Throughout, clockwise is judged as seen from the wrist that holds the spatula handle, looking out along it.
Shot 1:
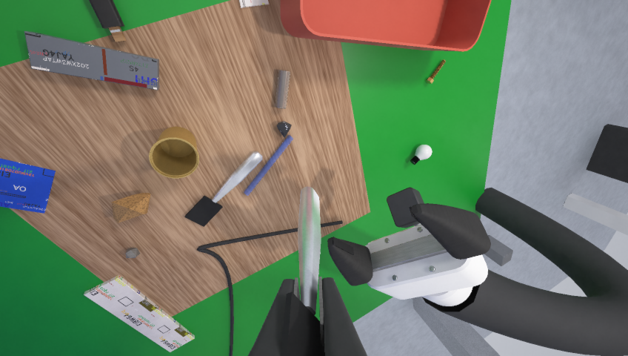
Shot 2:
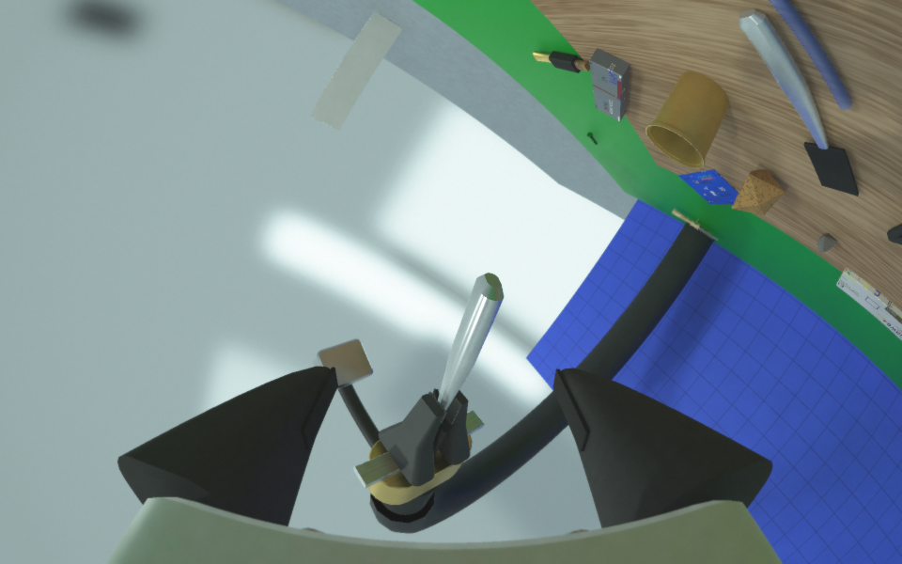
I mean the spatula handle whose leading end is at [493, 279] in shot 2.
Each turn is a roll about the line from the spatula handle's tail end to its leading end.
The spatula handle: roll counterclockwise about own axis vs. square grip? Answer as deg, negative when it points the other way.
27
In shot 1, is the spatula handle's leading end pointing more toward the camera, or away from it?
away
